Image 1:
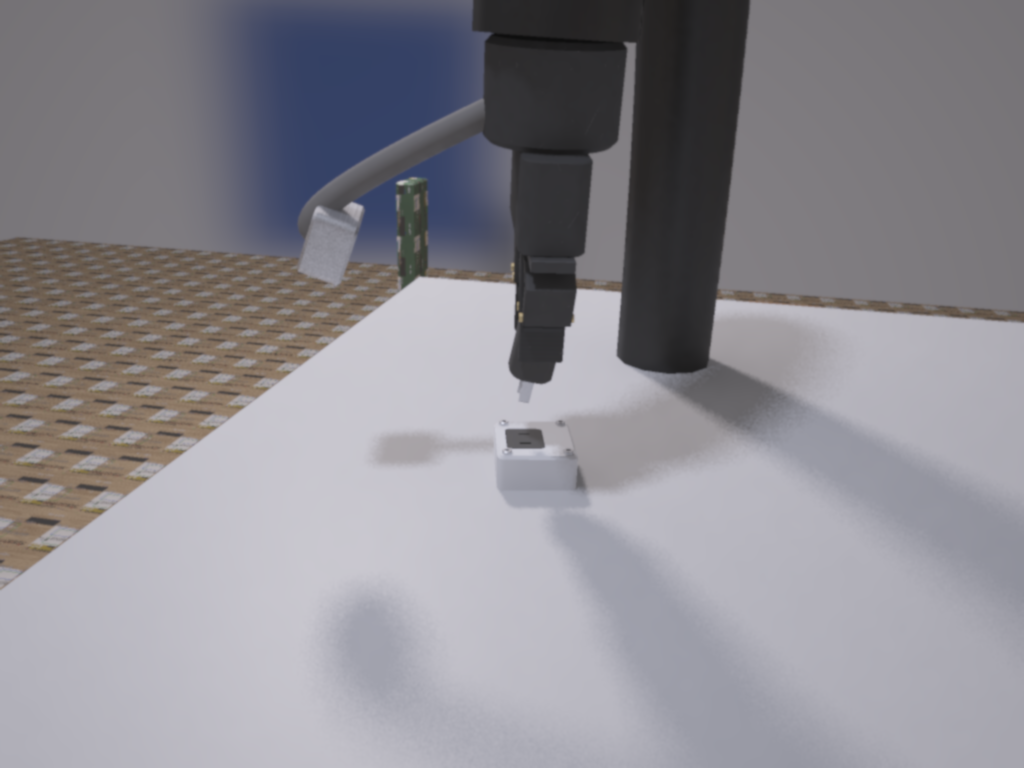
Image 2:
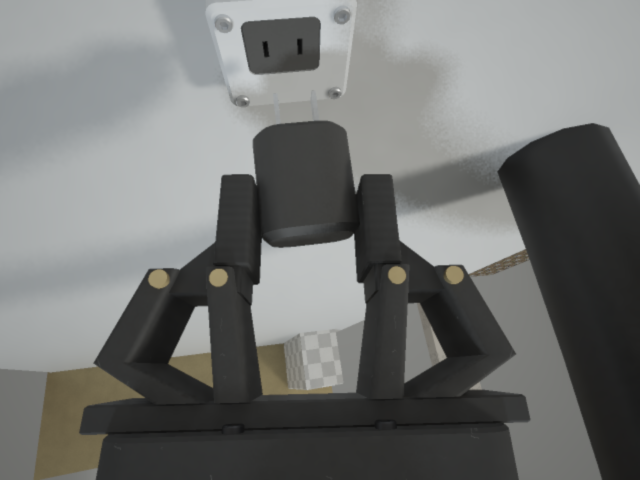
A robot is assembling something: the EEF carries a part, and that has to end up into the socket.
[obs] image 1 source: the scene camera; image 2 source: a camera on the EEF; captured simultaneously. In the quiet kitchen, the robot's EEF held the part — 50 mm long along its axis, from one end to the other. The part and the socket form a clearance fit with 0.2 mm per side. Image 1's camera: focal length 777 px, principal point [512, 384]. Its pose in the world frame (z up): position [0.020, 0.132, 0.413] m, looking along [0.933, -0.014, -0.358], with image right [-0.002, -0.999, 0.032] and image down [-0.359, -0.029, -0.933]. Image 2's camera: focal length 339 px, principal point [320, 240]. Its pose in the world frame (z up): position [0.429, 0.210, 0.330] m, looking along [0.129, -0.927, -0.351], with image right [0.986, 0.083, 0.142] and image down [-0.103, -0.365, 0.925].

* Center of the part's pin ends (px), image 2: [294, 96]
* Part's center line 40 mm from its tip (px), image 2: [308, 209]

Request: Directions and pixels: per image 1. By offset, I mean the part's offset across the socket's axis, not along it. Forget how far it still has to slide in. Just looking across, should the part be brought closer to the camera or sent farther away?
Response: closer

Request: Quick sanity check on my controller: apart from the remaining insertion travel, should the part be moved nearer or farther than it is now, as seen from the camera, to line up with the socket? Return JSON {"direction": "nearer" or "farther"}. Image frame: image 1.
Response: {"direction": "nearer"}
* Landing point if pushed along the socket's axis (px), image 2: [286, 43]

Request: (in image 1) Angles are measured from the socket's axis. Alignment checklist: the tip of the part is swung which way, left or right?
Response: left

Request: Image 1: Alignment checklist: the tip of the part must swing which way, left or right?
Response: right
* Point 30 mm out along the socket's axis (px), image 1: [526, 391]
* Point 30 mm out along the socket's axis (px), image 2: [292, 111]
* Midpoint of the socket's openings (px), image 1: [524, 438]
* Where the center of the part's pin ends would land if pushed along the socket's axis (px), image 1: [521, 437]
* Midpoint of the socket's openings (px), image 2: [282, 48]
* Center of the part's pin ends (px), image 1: [522, 397]

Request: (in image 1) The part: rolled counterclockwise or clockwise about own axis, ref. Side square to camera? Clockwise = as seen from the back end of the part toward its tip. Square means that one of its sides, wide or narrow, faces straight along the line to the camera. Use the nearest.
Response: Counterclockwise
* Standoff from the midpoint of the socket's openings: 25.4 mm

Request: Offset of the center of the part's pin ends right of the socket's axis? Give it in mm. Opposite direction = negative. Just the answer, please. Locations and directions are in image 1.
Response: -2.1
